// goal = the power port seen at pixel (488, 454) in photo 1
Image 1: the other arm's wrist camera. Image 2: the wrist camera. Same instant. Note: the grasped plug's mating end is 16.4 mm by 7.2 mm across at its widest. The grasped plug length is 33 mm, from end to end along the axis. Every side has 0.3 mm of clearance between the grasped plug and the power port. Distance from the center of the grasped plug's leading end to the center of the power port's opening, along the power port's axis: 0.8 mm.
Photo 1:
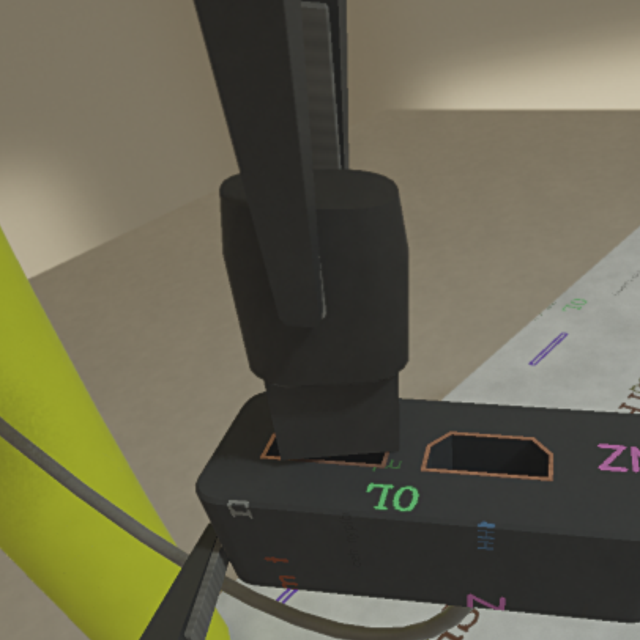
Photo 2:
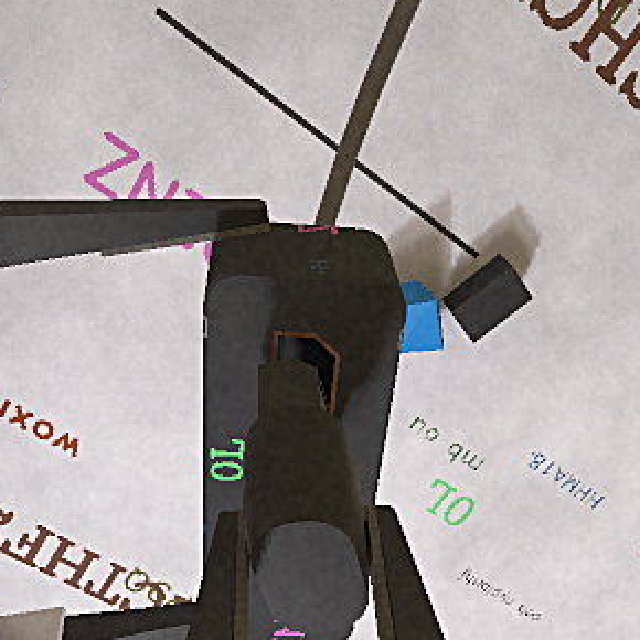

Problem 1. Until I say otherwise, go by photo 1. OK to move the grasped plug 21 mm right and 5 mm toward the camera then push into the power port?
No. Swing the grasped plug's tail end 4° left, pivoting on its tip. Turn it 19° clockwise, as seen from its tail end. Then make that move, and slide it straight in.
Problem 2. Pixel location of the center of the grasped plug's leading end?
[339, 440]
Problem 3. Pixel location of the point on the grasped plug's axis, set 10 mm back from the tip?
[333, 380]
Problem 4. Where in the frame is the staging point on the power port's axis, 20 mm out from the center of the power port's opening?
[493, 321]
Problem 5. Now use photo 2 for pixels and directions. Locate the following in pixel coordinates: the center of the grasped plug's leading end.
[301, 408]
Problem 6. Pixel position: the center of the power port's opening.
[290, 528]
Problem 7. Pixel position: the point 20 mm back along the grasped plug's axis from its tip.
[306, 504]
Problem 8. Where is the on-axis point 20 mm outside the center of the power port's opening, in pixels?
[294, 619]
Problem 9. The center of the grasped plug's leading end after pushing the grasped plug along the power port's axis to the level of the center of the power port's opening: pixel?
[300, 405]
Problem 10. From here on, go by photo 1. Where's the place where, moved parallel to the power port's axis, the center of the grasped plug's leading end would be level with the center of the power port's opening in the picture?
[340, 444]
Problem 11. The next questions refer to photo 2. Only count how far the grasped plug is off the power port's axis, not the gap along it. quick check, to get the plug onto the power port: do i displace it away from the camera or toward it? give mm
away from the camera, 21 mm
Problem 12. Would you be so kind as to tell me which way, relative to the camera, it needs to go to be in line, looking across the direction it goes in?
Away from the camera
